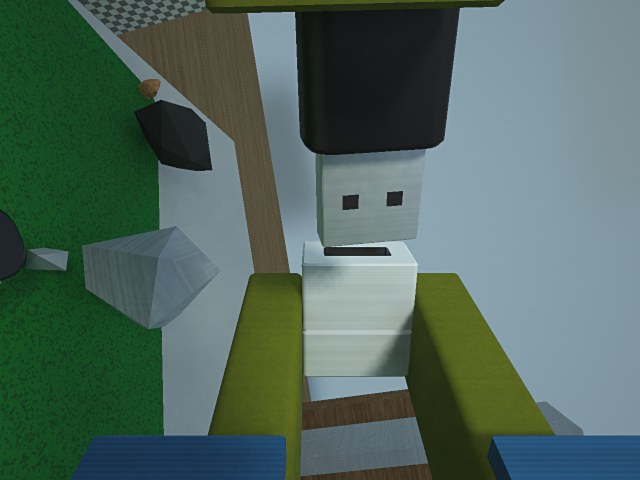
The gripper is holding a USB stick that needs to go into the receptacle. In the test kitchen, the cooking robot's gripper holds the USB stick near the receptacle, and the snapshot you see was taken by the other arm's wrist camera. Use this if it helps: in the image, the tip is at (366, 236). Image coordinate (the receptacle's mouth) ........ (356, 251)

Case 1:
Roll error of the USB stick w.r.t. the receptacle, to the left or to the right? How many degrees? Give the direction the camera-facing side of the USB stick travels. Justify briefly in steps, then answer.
Across its tip, its midline runs from (319, 240) to (411, 231)
Matched to the receptacle, that would run from (318, 237) to (413, 234)
So it's rolled about 8° to the right
So: right, 8 degrees
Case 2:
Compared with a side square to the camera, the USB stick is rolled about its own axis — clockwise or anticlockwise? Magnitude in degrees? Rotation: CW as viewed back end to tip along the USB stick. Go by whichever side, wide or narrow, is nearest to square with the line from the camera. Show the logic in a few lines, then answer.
Across its tip, its midline runs from (319, 240) to (411, 231)
Square to the camera, that would run from (319, 234) to (414, 237)
So it's rolled about 16° anticlockwise
So: anticlockwise, 16 degrees
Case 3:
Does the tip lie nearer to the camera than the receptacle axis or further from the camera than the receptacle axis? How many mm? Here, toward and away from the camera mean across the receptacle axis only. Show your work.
Tip at (366, 236), receptacle at (356, 251)
Gap along the axis ≈ 10.7 mm
Pushed straight in, it lands at (362, 311)
Its miss has a component of 57.9 px nearer to the camera
Scale that way ≈ 2.42 px/mm
Offset = 57.9 / 2.42 = 23.9 mm
So: nearer, 23.9 mm
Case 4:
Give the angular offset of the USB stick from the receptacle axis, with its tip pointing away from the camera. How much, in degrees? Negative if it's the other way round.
9
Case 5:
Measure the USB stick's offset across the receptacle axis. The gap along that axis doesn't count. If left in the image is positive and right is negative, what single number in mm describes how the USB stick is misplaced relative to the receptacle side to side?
-1.3 mm
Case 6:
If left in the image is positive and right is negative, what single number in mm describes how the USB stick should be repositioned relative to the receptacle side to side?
+1.3 mm
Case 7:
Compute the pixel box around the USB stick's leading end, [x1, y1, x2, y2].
[316, 224, 417, 248]
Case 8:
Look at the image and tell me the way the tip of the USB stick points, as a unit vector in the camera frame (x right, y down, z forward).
[0.02, 0.88, 0.47]
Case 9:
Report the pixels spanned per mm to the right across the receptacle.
5.3
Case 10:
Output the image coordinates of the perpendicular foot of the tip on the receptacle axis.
(358, 195)
